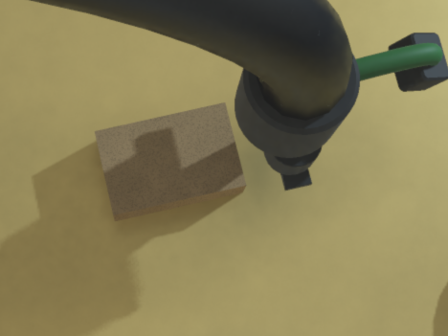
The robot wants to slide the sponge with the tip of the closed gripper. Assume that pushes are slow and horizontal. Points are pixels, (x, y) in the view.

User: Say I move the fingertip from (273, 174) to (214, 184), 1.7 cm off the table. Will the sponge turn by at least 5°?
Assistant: Yes
